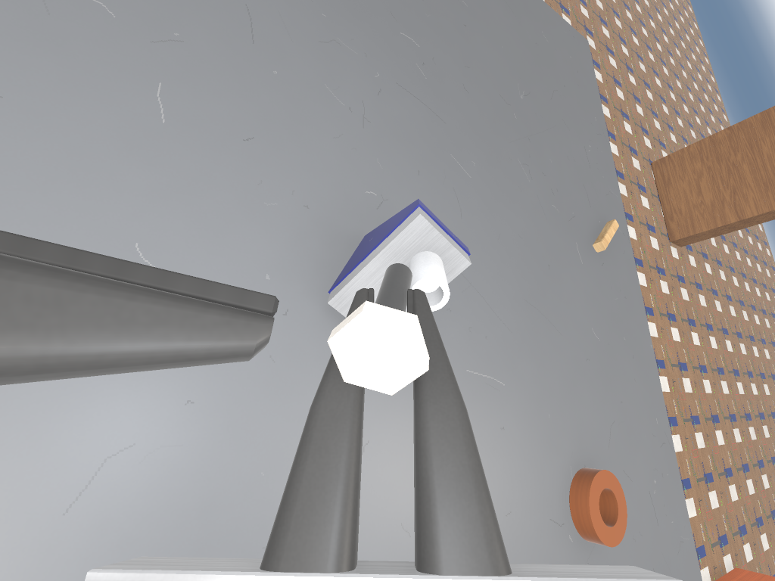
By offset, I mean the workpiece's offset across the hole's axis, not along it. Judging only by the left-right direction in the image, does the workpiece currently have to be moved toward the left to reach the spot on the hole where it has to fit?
No

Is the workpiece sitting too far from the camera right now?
No

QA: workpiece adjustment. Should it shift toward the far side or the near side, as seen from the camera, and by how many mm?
Far side, 10.4 mm

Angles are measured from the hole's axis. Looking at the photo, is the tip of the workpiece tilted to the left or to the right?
To the right.

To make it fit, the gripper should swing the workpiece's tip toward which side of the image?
Left
